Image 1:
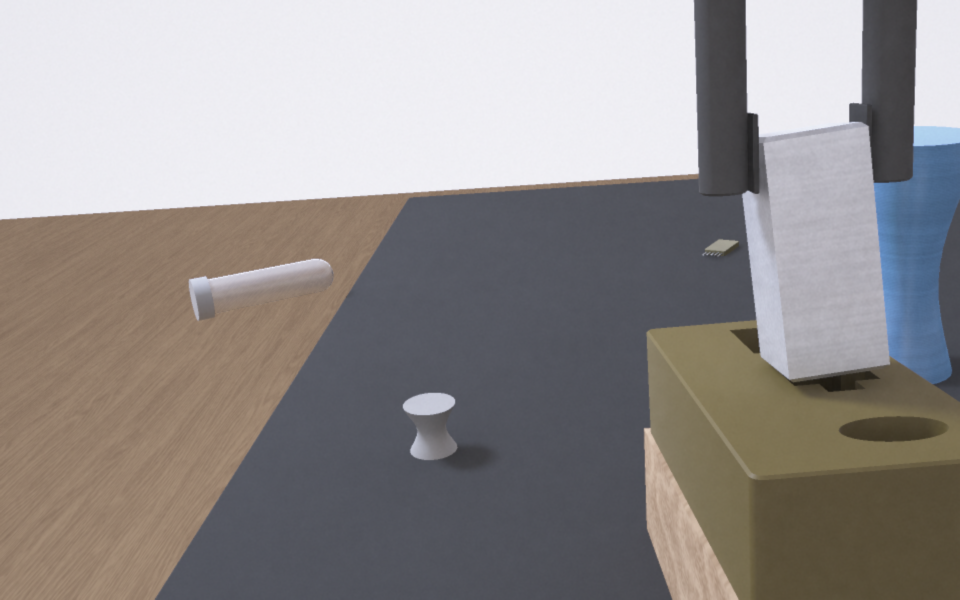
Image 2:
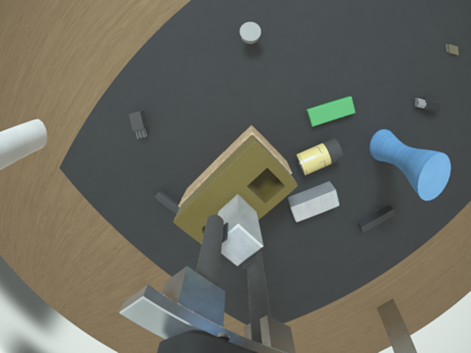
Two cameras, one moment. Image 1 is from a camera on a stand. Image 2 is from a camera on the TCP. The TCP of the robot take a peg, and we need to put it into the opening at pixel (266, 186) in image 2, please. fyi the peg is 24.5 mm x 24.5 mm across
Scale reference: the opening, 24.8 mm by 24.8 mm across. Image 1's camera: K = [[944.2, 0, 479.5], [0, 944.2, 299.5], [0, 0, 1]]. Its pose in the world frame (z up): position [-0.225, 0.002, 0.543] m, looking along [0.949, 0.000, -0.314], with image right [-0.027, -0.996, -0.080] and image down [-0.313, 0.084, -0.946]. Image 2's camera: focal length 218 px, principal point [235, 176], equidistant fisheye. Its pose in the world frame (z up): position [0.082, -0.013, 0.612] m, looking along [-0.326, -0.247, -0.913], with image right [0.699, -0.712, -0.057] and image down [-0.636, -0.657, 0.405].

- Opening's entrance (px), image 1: [783, 337]
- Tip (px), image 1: [822, 364]
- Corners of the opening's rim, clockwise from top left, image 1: [729, 330], [810, 323], [841, 346], [753, 353]
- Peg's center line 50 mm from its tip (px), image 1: [802, 170]
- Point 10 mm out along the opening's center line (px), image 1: [783, 304]
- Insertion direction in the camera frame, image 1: [0.08, 0.97, 0.24]
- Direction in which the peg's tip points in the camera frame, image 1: [0.16, 0.97, 0.17]
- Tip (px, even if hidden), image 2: [237, 211]
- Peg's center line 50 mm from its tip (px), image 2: [237, 239]
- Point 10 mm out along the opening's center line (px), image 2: [267, 190]
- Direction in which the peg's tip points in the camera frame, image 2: [0.00, -0.25, 0.97]
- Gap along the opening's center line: 3 mm
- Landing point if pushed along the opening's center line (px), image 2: [237, 209]
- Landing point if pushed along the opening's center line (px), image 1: [822, 375]
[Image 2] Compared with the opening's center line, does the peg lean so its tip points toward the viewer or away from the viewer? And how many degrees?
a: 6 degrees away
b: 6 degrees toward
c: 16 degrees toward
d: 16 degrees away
a
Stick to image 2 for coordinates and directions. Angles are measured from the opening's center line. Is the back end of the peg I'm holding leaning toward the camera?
Yes.
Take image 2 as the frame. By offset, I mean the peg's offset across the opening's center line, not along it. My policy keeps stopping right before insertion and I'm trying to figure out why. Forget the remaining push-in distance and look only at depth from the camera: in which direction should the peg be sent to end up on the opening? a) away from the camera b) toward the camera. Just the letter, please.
b
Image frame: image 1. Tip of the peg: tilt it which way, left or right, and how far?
6° to the left
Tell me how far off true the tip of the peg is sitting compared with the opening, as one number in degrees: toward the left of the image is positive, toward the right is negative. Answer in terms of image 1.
-6°
